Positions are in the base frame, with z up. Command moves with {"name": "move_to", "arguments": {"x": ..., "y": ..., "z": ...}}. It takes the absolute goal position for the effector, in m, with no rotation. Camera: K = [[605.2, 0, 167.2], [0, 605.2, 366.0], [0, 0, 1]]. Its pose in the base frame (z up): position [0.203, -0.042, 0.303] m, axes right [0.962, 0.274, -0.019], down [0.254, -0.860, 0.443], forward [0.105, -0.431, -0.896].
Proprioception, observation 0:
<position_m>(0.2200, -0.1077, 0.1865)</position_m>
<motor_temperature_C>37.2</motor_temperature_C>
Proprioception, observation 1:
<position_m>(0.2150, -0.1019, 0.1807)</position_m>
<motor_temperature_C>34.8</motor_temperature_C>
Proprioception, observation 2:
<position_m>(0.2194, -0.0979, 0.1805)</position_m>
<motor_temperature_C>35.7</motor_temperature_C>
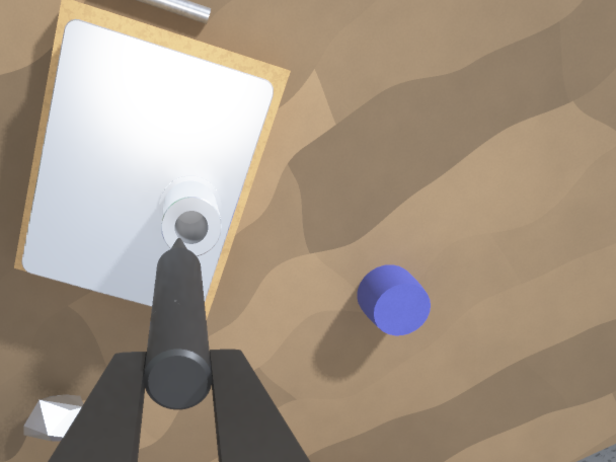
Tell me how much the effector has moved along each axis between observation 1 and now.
(0.0044, 0.0040, -0.0002)
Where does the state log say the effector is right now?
(0.2194, -0.0979, 0.1805)
